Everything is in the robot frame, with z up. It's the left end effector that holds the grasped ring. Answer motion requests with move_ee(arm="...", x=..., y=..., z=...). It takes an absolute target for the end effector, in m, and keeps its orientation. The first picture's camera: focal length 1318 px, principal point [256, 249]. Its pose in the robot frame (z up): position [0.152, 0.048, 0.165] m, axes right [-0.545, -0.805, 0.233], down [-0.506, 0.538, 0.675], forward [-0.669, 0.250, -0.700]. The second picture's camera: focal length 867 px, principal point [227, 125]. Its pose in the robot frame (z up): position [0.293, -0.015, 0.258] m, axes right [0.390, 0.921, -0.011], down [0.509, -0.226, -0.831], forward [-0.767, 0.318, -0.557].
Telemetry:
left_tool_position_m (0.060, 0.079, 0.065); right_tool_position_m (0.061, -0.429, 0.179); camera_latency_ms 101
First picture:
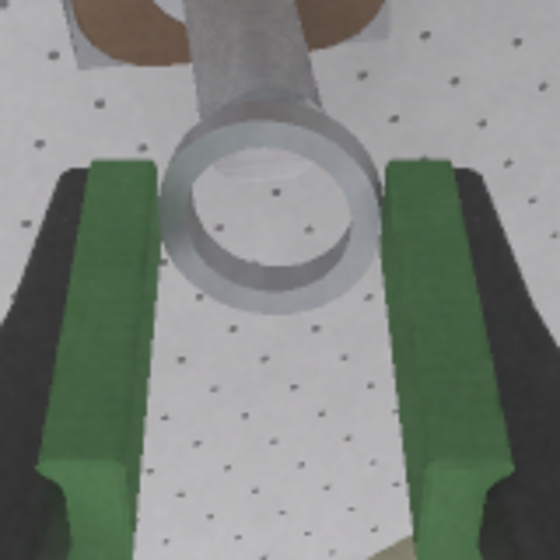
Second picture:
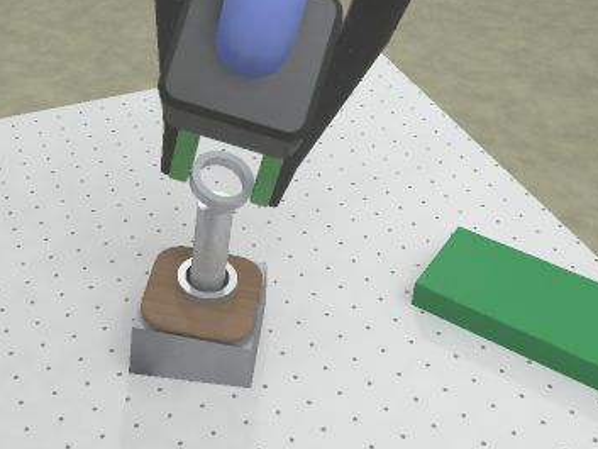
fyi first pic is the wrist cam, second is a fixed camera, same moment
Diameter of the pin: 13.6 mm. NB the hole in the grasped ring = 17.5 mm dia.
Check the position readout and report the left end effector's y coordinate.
0.079 m
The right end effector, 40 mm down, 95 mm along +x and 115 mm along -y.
move_ee(arm="right", x=0.156, y=-0.544, z=0.139)
